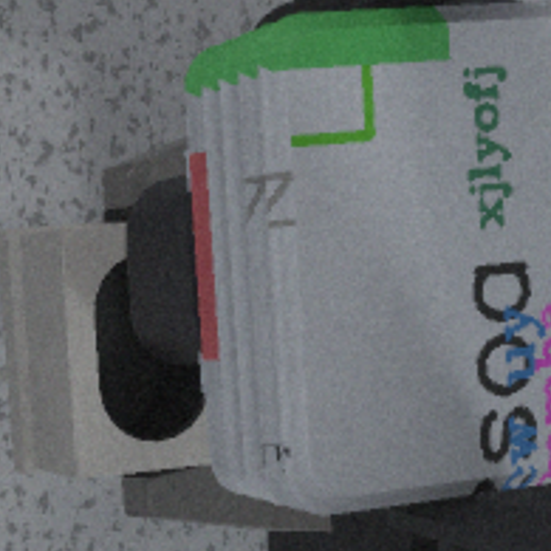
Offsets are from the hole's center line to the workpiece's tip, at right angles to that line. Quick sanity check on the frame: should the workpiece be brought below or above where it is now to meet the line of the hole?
Below
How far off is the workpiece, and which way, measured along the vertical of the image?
11.8 mm toward the top
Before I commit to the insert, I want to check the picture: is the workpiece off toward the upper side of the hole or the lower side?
It's off toward the upper side in the picture.
